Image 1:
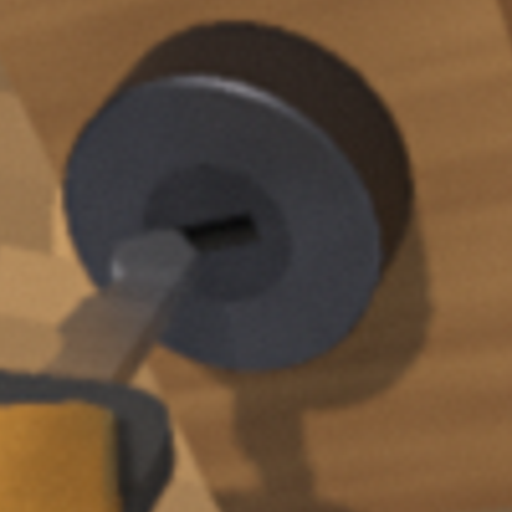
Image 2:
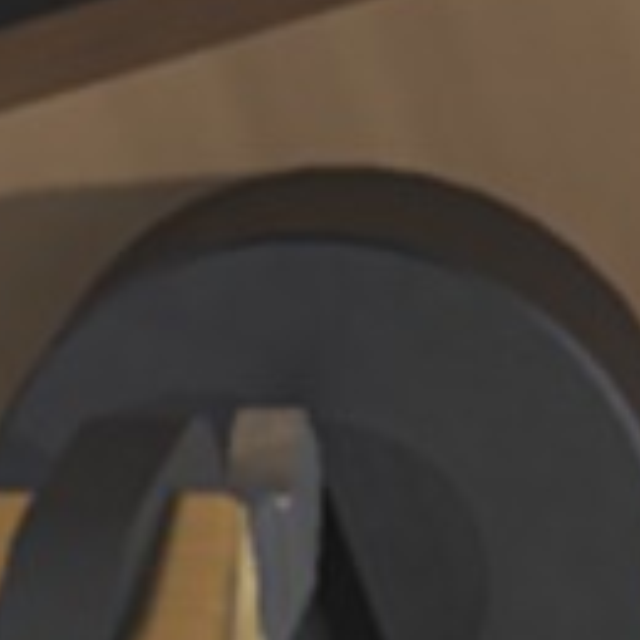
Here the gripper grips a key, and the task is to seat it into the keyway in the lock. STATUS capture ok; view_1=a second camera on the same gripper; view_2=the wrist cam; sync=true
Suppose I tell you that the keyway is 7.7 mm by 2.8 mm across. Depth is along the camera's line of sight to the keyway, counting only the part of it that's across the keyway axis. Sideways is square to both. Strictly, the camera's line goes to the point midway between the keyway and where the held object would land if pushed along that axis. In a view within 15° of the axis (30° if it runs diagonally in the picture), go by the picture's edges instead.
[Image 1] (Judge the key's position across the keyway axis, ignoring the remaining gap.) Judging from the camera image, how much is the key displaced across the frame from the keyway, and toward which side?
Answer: 3.0 mm toward the left

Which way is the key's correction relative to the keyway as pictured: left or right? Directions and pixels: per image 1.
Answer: Right

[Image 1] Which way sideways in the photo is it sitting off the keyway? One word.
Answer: left

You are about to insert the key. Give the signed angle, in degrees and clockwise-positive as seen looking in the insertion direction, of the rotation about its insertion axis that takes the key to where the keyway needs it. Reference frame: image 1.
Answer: -17°

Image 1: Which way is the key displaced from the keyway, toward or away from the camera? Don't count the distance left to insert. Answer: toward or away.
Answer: away

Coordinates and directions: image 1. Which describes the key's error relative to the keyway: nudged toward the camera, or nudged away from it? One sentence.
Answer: It's nudged away from the camera.
